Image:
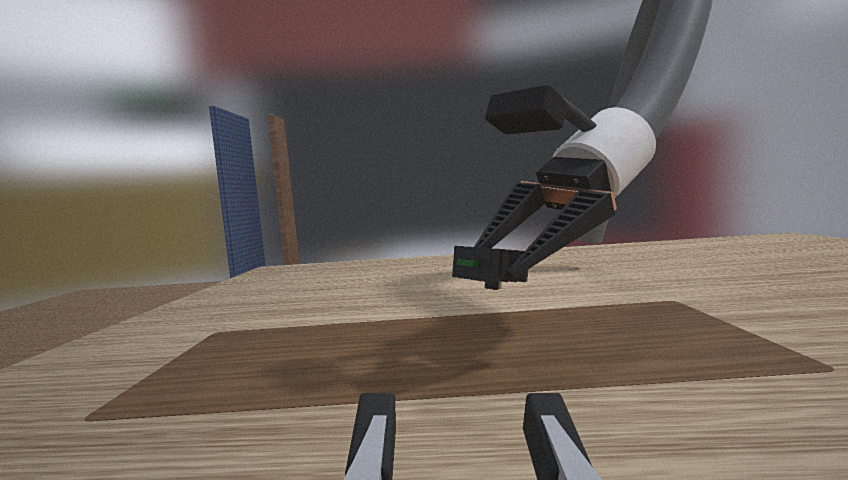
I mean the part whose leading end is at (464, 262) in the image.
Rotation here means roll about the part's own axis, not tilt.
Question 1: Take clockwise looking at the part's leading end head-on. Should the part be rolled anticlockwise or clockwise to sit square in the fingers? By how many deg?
clockwise, 10°

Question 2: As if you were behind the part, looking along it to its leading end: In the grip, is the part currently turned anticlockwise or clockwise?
clockwise

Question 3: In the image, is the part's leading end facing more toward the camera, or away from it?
toward
